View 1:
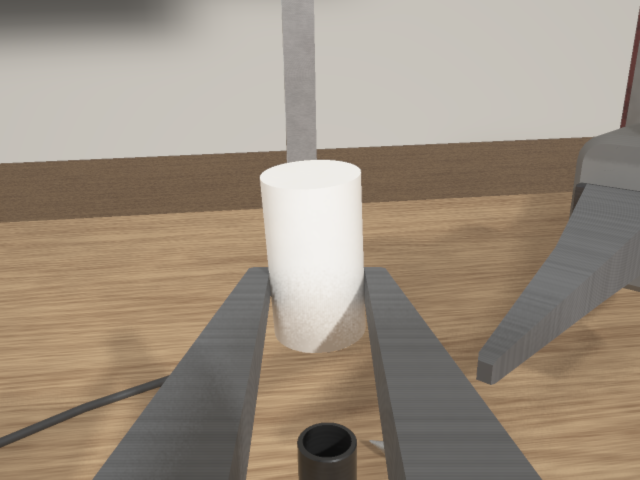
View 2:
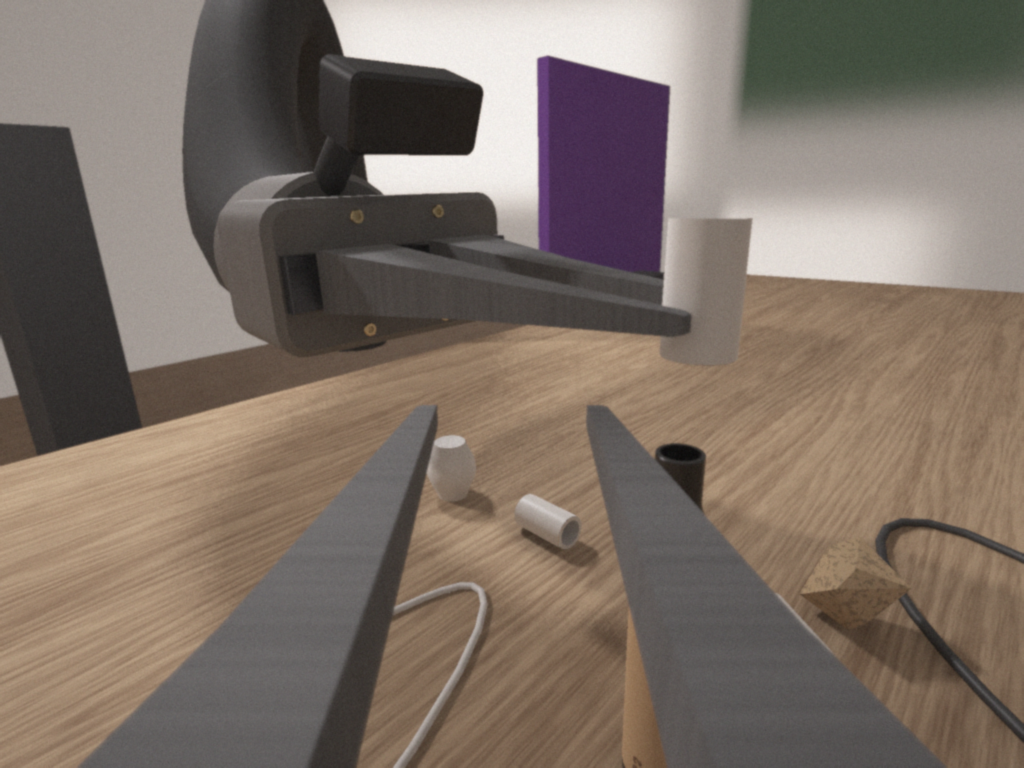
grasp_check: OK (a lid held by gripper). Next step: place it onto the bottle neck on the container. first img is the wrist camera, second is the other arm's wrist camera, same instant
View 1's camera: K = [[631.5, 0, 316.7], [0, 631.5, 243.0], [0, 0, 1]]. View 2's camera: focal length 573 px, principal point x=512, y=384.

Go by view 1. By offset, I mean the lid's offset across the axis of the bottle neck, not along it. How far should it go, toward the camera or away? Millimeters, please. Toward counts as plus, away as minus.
+2.0 mm
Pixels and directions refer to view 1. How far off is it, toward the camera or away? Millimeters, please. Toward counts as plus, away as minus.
-2.0 mm
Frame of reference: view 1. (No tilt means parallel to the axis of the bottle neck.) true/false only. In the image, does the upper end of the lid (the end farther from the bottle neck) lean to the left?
true
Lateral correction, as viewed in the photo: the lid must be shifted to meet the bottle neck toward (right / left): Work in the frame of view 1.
Right
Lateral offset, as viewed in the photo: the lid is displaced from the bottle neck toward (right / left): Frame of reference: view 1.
Left
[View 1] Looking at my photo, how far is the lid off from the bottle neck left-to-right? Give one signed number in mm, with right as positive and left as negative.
-1.0 mm
